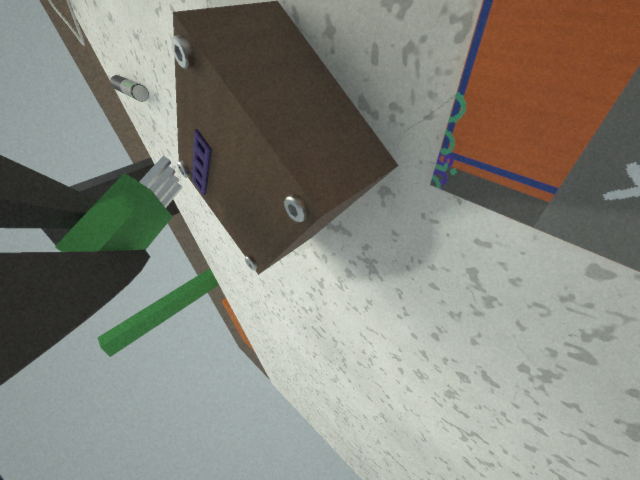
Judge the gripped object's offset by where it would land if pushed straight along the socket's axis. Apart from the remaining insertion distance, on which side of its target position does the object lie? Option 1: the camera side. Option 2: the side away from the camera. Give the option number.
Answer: 2
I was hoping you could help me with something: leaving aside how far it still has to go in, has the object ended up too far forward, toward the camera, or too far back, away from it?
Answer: back
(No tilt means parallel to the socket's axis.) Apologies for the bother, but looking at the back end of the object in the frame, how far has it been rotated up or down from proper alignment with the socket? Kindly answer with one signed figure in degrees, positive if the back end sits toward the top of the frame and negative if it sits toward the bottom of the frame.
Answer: -24.6°
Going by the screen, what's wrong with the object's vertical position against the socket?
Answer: It's high
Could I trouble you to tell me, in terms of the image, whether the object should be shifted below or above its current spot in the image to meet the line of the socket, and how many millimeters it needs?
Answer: Below, 1 mm
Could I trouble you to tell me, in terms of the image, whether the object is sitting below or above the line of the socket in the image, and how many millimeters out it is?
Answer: Above, 1 mm
